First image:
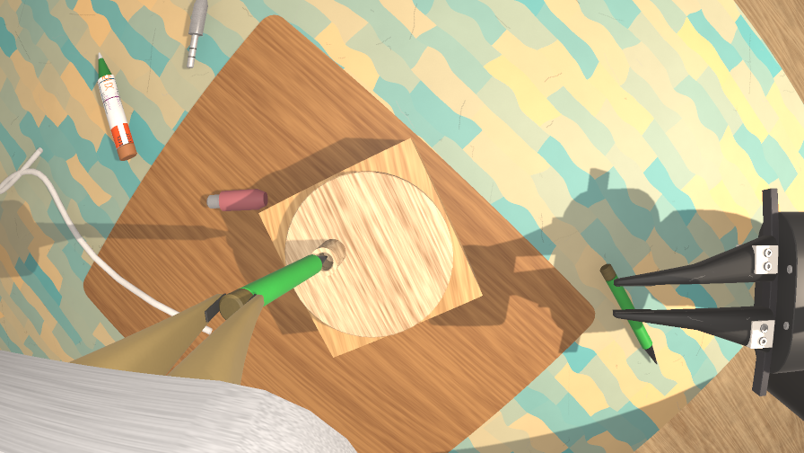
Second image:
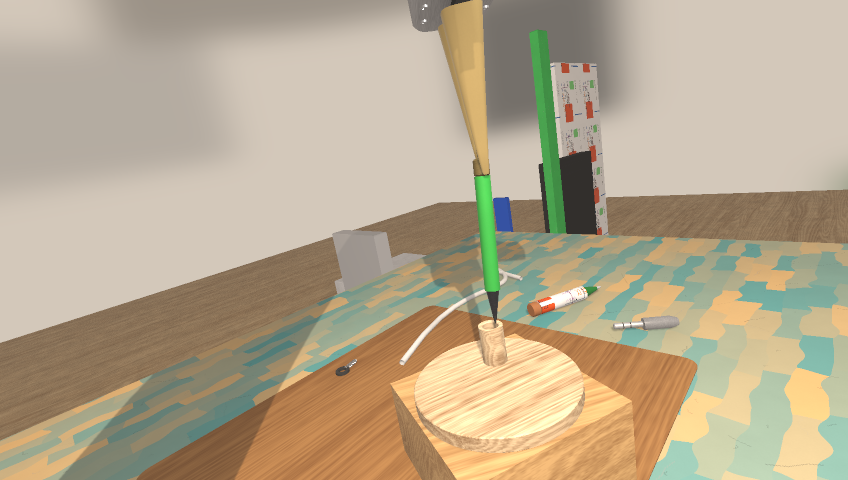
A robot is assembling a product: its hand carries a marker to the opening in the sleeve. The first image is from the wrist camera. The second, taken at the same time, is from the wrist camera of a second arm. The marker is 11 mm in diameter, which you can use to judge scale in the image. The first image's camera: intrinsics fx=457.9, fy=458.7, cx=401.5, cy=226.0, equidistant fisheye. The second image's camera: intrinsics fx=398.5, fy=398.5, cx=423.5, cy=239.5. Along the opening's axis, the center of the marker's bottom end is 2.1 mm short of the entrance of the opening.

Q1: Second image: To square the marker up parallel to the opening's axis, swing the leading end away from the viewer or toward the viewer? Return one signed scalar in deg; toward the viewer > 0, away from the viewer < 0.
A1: -5
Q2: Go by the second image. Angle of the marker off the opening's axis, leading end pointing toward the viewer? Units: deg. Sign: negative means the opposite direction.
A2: 5
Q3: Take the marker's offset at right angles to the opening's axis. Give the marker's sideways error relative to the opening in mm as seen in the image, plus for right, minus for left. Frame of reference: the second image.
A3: +4 mm
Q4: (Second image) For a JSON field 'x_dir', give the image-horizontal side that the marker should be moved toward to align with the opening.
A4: left
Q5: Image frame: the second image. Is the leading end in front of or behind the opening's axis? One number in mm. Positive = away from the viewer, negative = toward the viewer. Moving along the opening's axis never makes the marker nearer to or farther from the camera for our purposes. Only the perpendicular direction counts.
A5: -2
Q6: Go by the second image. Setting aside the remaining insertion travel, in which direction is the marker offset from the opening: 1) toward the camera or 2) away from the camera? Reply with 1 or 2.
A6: 1
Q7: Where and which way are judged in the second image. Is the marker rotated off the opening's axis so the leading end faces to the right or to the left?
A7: left
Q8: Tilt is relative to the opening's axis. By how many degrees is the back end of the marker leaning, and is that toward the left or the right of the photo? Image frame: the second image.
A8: 3°, toward the right.
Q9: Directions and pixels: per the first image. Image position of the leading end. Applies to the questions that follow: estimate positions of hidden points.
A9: (326, 256)
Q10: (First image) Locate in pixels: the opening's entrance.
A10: (323, 262)
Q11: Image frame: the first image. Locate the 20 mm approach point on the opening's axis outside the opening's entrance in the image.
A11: (315, 270)
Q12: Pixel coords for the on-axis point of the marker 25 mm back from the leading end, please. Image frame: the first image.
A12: (312, 264)
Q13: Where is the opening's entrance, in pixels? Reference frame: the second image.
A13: (490, 325)
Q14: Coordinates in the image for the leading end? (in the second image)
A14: (495, 323)
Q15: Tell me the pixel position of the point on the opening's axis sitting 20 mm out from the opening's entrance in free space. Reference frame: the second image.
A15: (486, 299)
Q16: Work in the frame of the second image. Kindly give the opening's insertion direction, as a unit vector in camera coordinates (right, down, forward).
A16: [0.17, 0.96, 0.22]
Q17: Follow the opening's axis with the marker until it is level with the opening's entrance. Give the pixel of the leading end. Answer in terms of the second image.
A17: (496, 326)
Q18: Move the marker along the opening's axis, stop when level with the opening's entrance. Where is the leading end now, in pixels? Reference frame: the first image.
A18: (327, 256)
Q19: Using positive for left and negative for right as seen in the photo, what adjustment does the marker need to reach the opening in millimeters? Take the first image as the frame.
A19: +3 mm
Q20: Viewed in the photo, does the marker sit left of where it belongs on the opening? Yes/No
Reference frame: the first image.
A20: No
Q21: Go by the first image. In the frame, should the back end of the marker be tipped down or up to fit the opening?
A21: down
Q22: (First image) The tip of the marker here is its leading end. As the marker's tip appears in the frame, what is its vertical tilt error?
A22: Tip tilted down
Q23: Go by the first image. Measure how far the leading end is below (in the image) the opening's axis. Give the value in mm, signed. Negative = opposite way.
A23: -4
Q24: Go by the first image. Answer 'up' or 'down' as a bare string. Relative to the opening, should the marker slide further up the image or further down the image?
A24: down
